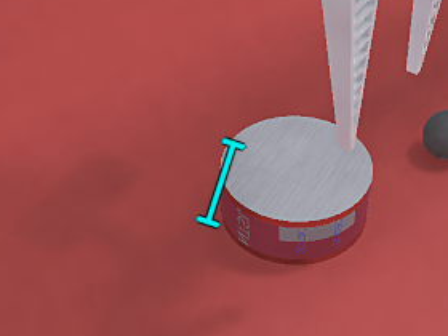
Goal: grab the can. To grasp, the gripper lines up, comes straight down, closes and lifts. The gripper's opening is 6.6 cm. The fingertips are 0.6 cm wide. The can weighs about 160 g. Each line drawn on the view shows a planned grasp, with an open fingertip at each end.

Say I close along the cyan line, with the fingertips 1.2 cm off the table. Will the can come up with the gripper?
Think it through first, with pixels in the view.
Open fingertips: (208, 221) and (233, 143)
Way in: clear.
The fingers overlap it by 2.3 cm from their tips.
They meet a corner or a slope.
That's too steep for friction to hold.
Answer: No
